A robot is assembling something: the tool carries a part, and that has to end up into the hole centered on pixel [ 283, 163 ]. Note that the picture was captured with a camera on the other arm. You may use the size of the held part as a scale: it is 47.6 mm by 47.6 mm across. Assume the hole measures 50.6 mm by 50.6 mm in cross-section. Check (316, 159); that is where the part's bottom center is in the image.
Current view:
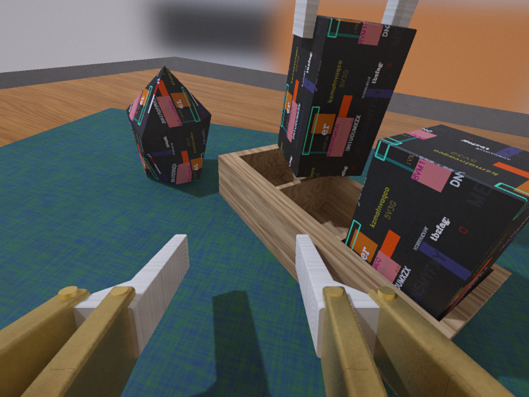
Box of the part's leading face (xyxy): [277, 145, 360, 177]

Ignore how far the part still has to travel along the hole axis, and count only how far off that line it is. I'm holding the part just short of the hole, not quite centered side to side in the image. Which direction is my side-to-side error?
Rightward.
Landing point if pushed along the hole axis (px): (314, 168)

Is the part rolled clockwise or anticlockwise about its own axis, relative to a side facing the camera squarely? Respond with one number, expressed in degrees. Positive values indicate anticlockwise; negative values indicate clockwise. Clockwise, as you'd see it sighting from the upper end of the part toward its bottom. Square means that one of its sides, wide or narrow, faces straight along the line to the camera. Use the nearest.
28
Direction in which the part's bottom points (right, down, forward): [-0.11, 0.80, 0.59]

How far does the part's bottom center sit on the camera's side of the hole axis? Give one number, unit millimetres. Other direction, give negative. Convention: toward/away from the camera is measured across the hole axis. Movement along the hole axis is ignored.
1.3
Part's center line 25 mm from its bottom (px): (324, 127)

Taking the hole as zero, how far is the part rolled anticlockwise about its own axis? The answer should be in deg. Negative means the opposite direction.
-20

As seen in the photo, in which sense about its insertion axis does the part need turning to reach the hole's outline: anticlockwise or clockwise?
anticlockwise
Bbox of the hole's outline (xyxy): [238, 145, 330, 186]
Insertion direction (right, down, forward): [-0.07, 0.82, 0.56]
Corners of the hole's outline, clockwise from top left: (238, 156), (289, 145), (330, 170), (275, 186)

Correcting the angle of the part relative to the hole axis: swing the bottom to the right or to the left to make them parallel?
Right

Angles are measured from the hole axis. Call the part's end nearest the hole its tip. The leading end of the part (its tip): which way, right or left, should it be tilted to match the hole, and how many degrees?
Right, 3°
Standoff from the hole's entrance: 7.4 mm
